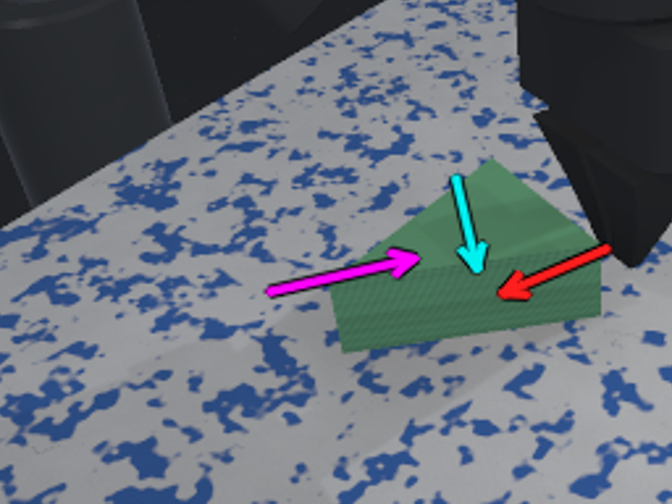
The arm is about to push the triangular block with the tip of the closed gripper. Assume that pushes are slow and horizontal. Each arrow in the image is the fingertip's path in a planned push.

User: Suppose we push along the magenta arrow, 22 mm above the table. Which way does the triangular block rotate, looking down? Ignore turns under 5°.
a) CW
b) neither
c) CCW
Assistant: c
